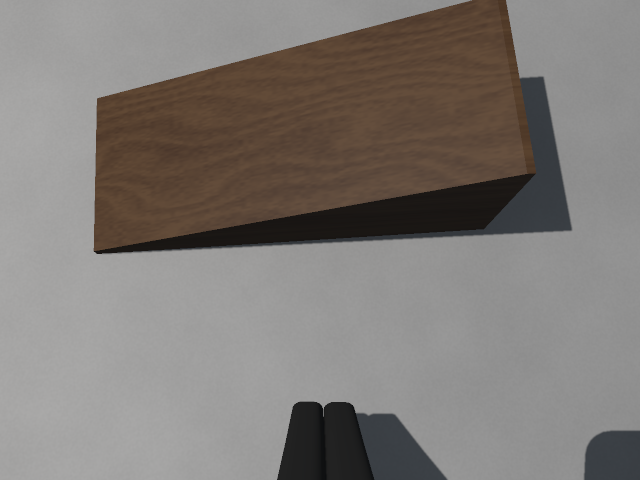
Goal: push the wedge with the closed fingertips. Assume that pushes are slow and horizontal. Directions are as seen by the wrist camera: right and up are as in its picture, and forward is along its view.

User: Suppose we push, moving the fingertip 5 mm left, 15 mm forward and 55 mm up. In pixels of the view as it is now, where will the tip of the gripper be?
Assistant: [300, 185]

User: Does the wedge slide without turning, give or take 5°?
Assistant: No

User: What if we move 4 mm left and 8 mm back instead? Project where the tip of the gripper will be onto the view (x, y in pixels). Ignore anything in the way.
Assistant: [305, 432]
